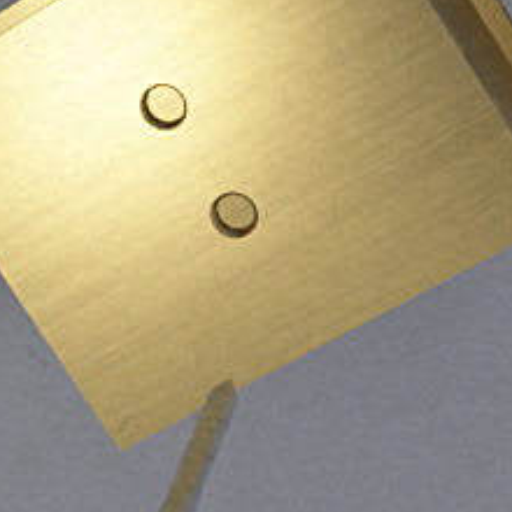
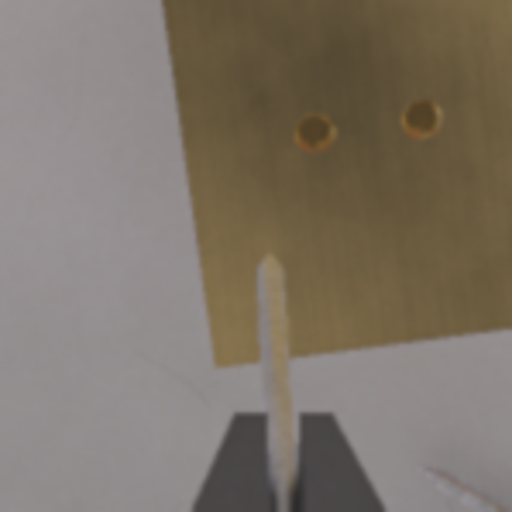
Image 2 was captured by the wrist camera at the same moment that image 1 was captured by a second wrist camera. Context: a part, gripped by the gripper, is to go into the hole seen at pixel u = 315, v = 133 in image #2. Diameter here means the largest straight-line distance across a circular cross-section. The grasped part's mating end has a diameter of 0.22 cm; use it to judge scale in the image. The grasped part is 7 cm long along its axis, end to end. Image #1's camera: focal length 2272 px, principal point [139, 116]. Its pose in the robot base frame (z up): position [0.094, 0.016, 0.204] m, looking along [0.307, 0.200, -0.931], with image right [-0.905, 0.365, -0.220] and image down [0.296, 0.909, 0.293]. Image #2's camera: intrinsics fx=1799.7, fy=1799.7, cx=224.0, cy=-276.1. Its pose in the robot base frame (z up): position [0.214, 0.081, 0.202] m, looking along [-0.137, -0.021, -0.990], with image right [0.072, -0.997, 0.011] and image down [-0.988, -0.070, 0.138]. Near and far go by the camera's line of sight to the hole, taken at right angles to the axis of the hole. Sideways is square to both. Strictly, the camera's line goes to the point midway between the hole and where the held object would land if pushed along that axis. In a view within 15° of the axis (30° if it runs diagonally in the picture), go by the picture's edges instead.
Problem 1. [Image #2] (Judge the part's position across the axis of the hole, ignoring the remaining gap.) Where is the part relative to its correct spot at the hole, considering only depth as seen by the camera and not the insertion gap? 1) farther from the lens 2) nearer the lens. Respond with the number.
1
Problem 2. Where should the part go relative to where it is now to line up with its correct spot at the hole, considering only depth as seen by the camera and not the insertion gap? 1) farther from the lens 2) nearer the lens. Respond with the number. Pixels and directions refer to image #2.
2
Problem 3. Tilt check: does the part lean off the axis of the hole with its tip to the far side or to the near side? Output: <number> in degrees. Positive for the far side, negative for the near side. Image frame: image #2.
-0.8
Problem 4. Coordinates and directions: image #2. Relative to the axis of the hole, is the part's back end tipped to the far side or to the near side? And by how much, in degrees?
0.8 degrees to the far side
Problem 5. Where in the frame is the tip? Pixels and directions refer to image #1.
[230, 380]
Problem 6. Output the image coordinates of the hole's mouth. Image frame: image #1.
[233, 215]
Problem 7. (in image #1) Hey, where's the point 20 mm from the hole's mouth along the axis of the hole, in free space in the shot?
[186, 302]
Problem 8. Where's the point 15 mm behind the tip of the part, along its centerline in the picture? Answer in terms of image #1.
[194, 469]
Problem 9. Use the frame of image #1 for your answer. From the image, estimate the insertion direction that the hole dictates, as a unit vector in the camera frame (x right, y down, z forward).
[0.22, -0.29, 0.93]
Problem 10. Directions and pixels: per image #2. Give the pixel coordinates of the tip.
[269, 255]
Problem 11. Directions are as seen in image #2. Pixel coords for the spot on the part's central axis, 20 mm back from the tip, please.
[275, 369]
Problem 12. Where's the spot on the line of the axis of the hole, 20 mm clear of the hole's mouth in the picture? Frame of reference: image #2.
[328, 212]
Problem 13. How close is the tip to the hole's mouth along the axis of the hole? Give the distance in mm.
24.5 mm
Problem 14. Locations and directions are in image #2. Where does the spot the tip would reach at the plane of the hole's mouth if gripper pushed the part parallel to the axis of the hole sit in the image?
[260, 152]
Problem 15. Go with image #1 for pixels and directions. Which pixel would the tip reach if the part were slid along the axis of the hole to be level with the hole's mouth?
[283, 264]
